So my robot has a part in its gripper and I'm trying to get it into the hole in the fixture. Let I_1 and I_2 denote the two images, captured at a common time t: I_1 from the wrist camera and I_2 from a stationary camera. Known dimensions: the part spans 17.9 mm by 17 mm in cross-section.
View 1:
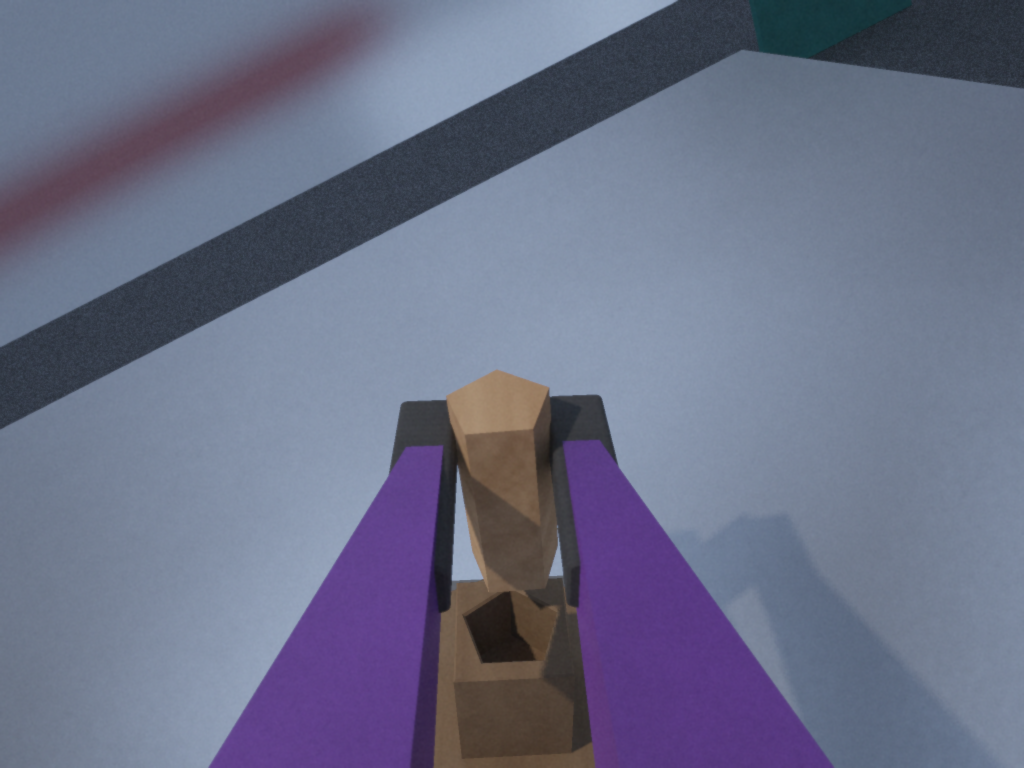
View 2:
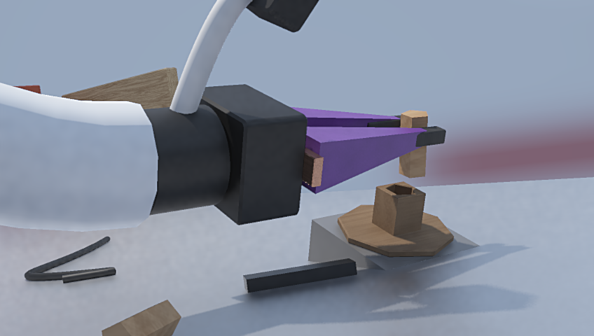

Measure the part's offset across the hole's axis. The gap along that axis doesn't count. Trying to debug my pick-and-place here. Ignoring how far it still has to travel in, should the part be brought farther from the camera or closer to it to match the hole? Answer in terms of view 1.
Closer
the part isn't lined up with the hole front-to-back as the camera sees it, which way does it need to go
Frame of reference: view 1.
forward, toward the camera
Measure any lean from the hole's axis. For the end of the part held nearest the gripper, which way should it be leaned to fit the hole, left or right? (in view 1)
right
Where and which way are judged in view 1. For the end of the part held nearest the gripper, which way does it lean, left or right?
left
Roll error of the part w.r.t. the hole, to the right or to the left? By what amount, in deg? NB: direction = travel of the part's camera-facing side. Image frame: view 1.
Left, 0.5 deg
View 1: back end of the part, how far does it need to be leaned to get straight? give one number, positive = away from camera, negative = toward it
+3.8°
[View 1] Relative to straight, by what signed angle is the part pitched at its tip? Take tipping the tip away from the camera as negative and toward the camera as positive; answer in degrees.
-3.8°
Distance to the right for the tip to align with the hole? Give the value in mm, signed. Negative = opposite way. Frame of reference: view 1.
-1.2
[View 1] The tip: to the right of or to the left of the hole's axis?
Right
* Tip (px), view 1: [515, 559]
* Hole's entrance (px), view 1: [511, 625]
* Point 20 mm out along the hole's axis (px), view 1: [509, 556]
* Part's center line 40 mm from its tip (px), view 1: [498, 408]
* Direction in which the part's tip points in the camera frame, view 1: [0.08, 0.79, 0.61]
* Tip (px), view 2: [412, 173]
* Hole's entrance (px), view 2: [401, 189]
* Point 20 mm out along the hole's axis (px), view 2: [404, 161]
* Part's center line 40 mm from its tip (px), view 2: [415, 115]
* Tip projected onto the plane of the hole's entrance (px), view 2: [410, 188]
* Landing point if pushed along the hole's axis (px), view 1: [516, 595]
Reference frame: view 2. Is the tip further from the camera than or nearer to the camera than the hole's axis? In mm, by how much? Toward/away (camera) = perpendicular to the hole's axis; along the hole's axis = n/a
Further, 4.2 mm
